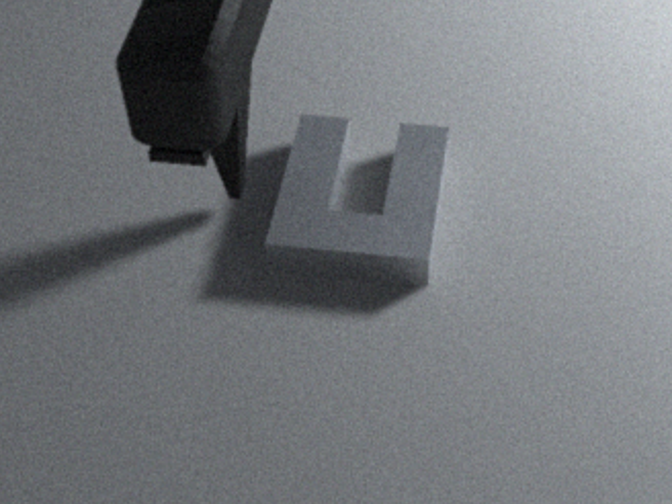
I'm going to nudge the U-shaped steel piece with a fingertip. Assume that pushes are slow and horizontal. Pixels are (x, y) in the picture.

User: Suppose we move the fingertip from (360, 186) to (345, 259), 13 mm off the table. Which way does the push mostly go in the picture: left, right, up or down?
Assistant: down

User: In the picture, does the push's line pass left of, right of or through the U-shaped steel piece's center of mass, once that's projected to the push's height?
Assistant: Through it

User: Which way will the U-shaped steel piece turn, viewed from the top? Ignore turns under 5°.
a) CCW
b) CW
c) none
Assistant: c
